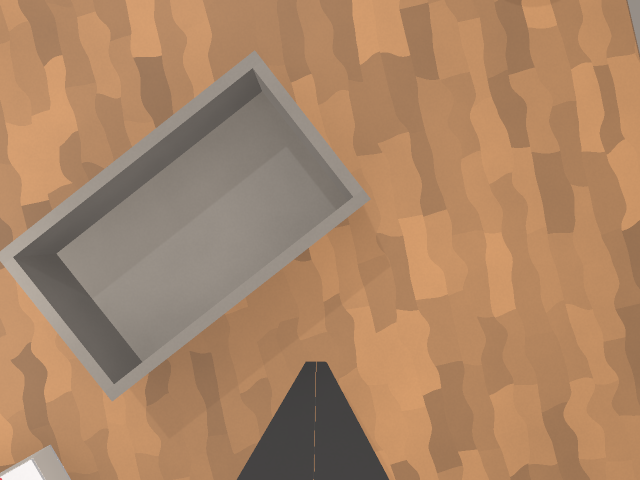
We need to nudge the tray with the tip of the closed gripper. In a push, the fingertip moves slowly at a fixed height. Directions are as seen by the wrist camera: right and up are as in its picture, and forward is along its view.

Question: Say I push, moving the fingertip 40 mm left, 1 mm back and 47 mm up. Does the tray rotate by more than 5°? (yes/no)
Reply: no

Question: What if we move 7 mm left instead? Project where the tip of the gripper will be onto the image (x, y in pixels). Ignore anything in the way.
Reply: [296, 379]

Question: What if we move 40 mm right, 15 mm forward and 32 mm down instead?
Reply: [420, 452]
